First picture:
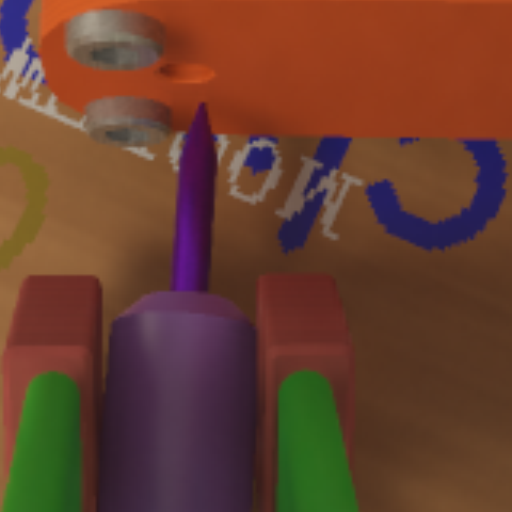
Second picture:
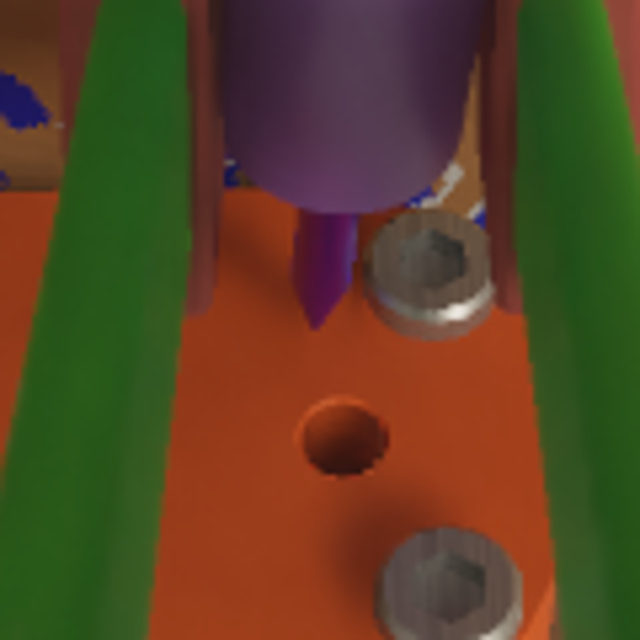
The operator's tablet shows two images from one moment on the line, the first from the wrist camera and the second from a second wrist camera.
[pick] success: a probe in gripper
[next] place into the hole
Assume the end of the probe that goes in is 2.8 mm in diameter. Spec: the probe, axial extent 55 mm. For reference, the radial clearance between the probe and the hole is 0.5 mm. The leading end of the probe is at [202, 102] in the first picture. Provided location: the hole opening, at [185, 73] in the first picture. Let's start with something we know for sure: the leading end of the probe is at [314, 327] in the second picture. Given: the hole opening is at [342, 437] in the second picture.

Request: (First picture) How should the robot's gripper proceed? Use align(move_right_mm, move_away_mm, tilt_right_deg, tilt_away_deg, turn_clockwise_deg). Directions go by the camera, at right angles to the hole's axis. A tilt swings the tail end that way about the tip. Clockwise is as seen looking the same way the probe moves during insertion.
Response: align(-1.3, -5.7, 3, 1, 0)
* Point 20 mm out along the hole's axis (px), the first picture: [178, 357]
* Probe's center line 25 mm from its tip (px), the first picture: [177, 446]
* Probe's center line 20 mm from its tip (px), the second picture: [345, 66]
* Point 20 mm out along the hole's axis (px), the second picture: [354, 171]
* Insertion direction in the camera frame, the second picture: [-0.03, 0.70, 0.72]
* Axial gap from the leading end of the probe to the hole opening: 0.2 mm
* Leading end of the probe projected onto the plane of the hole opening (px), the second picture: [314, 329]
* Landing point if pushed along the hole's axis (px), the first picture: [202, 100]
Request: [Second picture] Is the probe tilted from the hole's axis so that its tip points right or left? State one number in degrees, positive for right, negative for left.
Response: -2.8
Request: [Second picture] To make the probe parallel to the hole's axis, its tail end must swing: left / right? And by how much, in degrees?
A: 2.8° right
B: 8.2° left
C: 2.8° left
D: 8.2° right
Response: C
